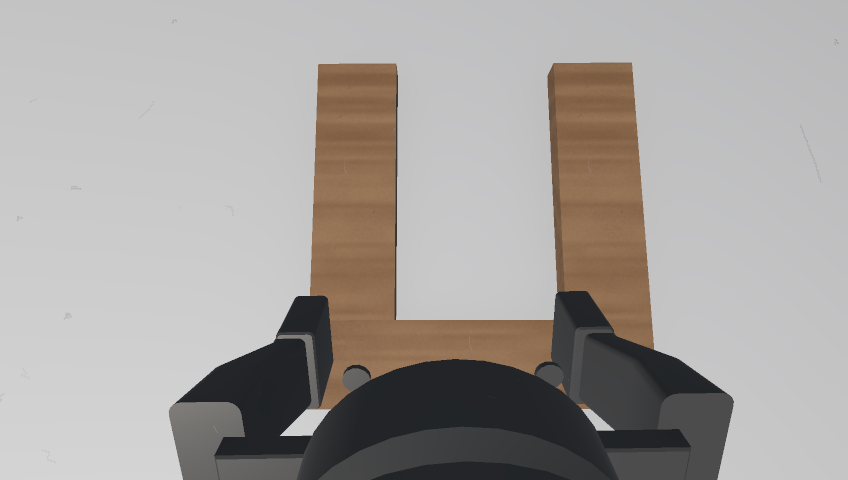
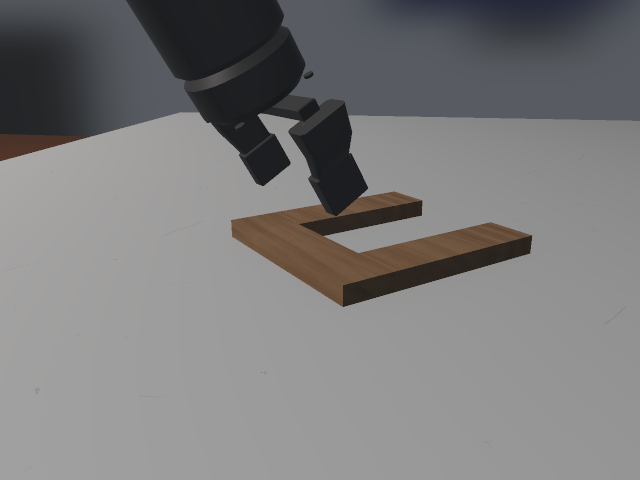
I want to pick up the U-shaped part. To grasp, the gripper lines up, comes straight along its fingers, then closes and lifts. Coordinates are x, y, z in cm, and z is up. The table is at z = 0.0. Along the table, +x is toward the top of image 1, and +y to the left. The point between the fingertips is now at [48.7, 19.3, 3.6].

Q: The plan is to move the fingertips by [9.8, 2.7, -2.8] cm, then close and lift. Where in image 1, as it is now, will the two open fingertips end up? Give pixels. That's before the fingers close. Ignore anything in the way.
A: [280, 66] and [451, 63]

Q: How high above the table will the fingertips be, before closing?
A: 0.8 cm

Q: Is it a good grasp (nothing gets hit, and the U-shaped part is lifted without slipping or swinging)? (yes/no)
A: yes

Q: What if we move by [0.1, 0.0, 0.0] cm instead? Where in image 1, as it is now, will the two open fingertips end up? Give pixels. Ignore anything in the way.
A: [331, 328] and [552, 324]

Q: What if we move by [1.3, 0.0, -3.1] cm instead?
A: [347, 294] and [530, 291]

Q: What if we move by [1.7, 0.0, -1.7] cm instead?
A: [341, 277] and [538, 274]
